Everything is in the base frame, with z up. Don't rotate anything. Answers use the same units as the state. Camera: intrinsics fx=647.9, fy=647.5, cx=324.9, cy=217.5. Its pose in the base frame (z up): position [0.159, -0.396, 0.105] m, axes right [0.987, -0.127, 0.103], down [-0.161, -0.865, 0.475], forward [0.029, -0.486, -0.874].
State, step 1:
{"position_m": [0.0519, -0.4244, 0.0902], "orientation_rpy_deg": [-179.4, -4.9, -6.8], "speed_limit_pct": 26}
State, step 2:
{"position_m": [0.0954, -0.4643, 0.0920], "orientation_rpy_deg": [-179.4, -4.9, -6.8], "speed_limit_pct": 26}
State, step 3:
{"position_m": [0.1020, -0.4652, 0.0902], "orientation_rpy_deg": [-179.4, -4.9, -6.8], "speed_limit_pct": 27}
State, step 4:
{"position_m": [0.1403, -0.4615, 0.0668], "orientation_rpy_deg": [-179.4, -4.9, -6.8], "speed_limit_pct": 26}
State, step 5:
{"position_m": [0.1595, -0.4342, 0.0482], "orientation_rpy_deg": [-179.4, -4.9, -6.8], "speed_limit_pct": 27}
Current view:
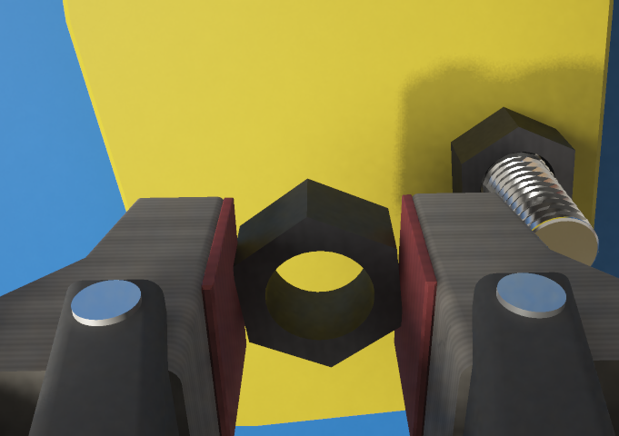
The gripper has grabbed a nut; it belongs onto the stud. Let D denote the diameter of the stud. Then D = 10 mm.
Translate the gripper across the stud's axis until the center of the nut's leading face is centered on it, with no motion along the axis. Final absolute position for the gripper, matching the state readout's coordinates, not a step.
[0.1877, -0.4413, 0.0507]
